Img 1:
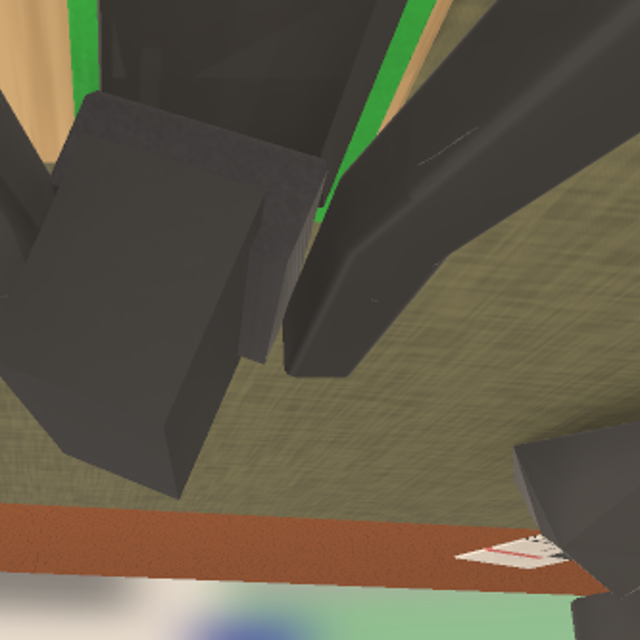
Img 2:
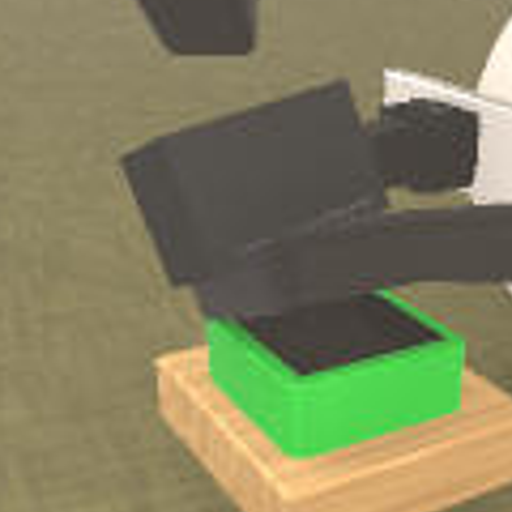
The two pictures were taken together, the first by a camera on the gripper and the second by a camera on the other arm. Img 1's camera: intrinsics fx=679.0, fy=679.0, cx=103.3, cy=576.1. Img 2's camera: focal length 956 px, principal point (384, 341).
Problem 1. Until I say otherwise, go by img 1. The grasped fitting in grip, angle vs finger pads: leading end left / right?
right
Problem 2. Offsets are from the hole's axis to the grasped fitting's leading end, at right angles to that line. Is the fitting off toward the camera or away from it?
away
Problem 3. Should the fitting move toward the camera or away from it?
toward
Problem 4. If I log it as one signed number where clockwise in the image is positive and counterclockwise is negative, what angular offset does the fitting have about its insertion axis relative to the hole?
-6°
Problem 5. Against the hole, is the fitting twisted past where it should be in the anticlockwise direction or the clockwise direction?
anticlockwise
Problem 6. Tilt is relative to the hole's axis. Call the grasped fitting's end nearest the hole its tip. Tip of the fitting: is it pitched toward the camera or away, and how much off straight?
Toward, 8°
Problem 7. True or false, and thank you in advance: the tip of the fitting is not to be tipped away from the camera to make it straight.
False
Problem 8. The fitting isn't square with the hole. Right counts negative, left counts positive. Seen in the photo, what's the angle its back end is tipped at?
24°
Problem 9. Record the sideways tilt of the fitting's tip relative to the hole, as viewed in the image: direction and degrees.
Right, 24°
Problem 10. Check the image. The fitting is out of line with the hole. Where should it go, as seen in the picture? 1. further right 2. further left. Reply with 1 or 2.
1
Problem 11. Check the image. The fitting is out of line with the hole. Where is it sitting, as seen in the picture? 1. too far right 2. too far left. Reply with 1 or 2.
2
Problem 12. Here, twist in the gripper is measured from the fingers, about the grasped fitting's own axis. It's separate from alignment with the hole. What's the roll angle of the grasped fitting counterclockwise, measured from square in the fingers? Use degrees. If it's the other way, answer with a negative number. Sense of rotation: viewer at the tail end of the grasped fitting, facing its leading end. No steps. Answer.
8
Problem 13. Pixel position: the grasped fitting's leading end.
(207, 199)
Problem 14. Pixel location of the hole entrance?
(231, 108)
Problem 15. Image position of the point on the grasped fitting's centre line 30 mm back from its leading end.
(111, 420)
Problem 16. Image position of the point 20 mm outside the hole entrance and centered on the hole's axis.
(234, 257)
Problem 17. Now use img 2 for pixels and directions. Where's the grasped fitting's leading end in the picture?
(299, 291)
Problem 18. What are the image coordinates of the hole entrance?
(333, 324)
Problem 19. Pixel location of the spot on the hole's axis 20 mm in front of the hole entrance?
(334, 223)
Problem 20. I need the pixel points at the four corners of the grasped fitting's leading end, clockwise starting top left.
(210, 321), (319, 272), (392, 260), (275, 314)
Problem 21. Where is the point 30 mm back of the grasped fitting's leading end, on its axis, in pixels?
(240, 134)
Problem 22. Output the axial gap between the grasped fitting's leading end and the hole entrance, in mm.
7.2 mm
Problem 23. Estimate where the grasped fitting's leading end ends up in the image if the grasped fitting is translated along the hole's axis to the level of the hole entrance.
(299, 327)
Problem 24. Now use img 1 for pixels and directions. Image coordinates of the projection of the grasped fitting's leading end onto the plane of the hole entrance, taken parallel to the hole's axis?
(207, 151)
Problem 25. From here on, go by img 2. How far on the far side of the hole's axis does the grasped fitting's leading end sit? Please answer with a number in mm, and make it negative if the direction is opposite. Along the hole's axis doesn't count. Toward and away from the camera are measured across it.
-1.2
